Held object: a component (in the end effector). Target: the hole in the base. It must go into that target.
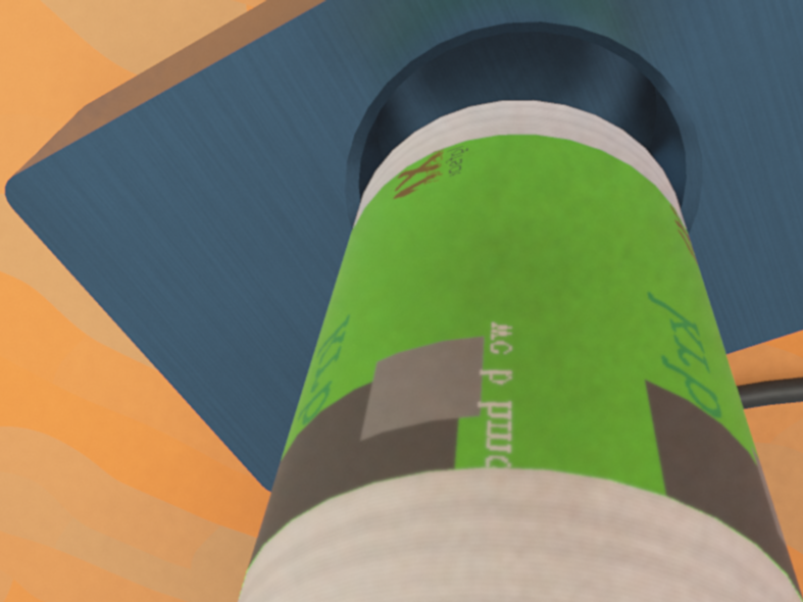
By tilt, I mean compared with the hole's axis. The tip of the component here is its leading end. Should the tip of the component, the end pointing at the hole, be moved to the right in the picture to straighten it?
No

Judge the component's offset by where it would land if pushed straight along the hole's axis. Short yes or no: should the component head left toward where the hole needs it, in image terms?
No

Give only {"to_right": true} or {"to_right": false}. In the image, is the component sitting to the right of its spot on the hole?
{"to_right": false}
